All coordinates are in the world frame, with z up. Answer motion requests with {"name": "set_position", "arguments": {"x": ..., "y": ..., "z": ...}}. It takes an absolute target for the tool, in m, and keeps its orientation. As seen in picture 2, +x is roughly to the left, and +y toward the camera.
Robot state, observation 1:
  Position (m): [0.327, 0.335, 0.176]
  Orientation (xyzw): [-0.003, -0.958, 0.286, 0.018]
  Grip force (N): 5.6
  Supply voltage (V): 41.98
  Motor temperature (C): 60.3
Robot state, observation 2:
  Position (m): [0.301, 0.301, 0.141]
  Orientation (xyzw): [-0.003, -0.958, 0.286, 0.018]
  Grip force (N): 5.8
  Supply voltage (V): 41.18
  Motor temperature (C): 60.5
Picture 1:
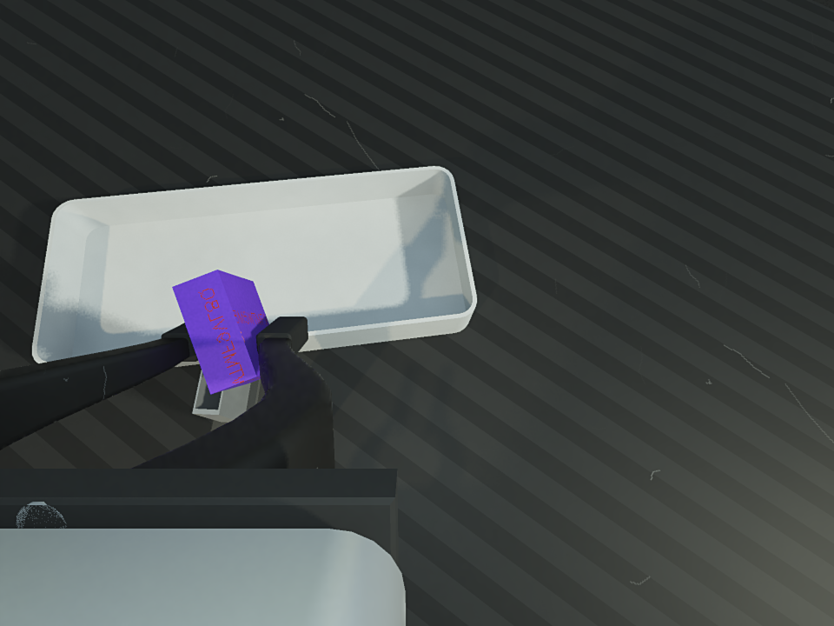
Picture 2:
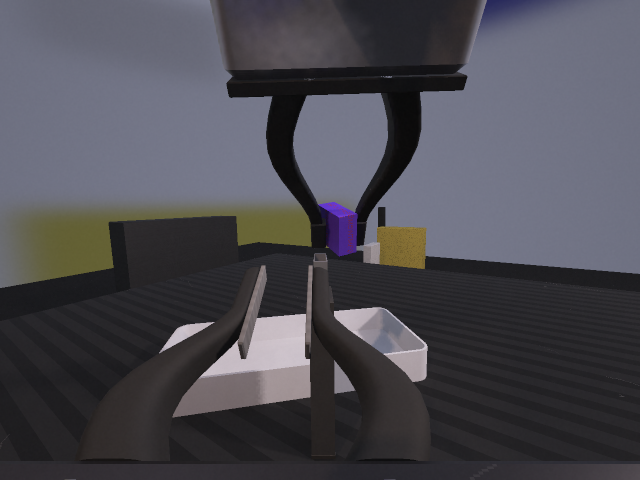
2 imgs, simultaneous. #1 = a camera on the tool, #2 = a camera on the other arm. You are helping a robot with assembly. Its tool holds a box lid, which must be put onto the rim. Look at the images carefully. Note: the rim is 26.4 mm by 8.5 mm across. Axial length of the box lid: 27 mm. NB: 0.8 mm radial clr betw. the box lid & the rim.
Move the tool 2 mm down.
{"name": "set_position", "arguments": {"x": 0.301, "y": 0.301, "z": 0.139}}
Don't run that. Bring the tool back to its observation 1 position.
{"name": "set_position", "arguments": {"x": 0.327, "y": 0.335, "z": 0.176}}
